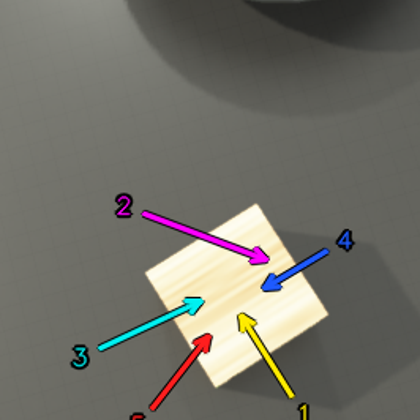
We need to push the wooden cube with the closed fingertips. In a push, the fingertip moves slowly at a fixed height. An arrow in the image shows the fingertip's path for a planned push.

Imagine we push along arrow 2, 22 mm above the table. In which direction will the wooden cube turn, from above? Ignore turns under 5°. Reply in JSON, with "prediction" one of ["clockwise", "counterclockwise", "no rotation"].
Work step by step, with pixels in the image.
The push goes from [144, 213] to [265, 259].
In the image, it goes mostly right.
The center of mass is at [235, 299].
The push's line passes above the center of mass.
Pushing right, above the center of mass, turns it clockwise.
Answer: {"prediction": "clockwise"}
